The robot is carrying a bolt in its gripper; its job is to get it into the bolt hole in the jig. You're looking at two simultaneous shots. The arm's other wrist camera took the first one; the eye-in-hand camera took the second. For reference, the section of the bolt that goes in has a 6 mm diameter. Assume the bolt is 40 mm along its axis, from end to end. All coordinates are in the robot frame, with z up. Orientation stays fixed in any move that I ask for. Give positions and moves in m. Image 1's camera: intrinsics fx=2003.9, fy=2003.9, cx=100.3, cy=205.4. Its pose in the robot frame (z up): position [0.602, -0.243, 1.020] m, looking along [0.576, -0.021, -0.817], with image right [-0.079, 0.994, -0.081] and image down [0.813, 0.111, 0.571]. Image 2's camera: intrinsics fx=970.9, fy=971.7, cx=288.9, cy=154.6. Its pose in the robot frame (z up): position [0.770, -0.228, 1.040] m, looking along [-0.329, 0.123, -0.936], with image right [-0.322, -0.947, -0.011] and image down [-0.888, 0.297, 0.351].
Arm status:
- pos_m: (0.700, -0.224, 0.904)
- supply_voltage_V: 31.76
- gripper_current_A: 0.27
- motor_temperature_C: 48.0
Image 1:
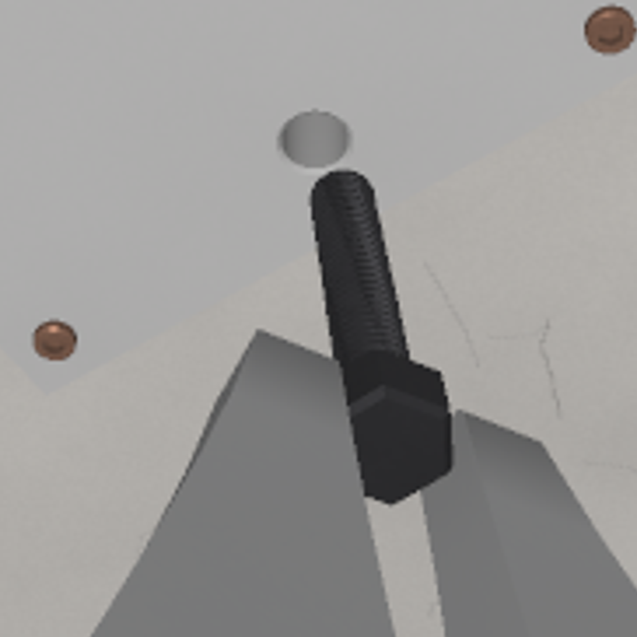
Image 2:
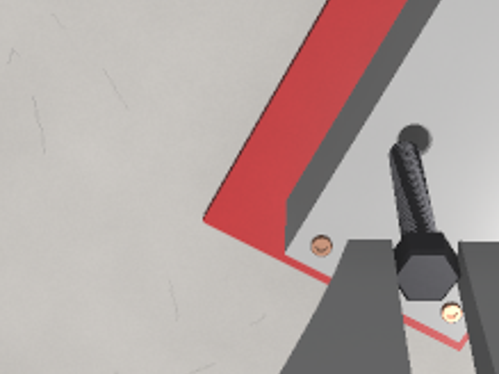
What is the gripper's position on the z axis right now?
0.904
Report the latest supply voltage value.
31.76 V
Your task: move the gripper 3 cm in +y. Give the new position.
(0.700, -0.194, 0.904)
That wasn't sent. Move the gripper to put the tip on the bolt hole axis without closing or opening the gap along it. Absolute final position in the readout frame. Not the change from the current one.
(0.699, -0.226, 0.904)
